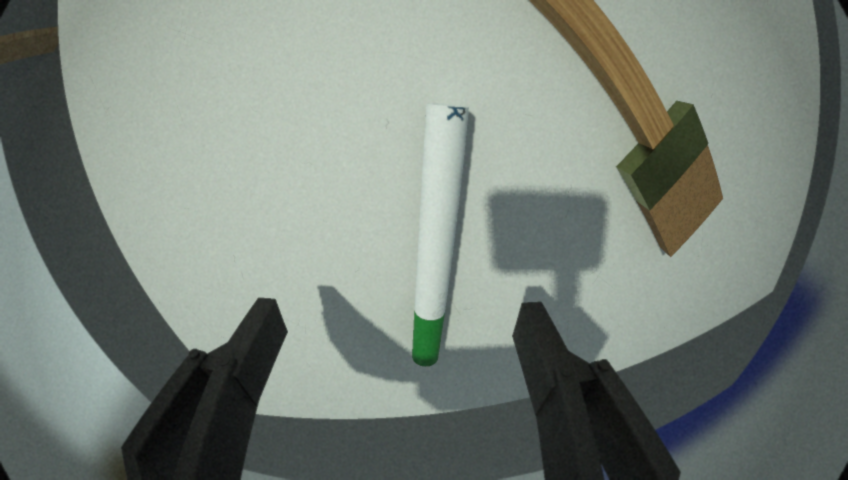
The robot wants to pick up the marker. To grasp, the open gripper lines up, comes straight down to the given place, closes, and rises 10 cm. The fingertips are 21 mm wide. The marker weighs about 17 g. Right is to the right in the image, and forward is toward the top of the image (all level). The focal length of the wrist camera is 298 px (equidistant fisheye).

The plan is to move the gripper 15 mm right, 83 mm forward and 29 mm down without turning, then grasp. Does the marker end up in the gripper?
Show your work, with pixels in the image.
Open fingertips: [302, 106] and [557, 110]
Their height above the table: 7 mm
Way in: clear.
The fingers overlap it by 9 mm from their tips.
Width at the pads: 15 mm
Once gripped, the pads press on it head-on.
Weight: about 17 g
Center of mass: [434, 262], 68 mm horizontally from the middle of where it's gripped
The pads can hold that.
Answer: Yes.
